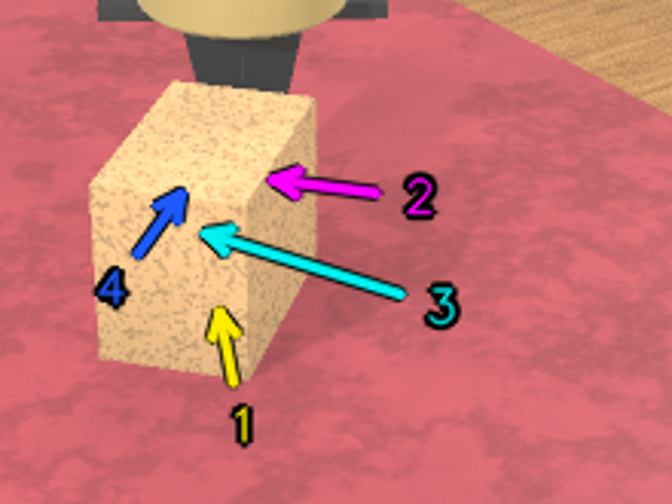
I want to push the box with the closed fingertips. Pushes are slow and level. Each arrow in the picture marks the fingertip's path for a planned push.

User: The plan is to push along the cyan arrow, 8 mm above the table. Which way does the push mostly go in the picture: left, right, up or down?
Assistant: left

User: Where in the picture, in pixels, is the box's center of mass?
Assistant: (209, 225)

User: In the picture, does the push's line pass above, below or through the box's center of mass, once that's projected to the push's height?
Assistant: Above it

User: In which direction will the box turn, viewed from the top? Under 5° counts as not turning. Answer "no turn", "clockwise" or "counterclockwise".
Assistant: counterclockwise
